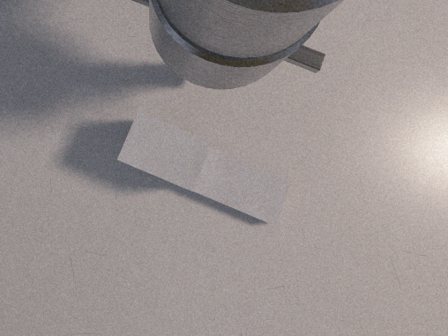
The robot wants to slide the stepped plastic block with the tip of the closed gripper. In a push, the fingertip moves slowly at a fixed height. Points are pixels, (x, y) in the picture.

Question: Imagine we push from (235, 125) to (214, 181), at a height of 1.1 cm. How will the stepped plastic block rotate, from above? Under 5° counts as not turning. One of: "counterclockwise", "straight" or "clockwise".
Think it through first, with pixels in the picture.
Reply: In the picture, it goes mostly down.
The center of mass is at (185, 161).
The push's line passes right of the center of mass.
Pushing down, right of the center of mass, turns it clockwise.
Answer: clockwise
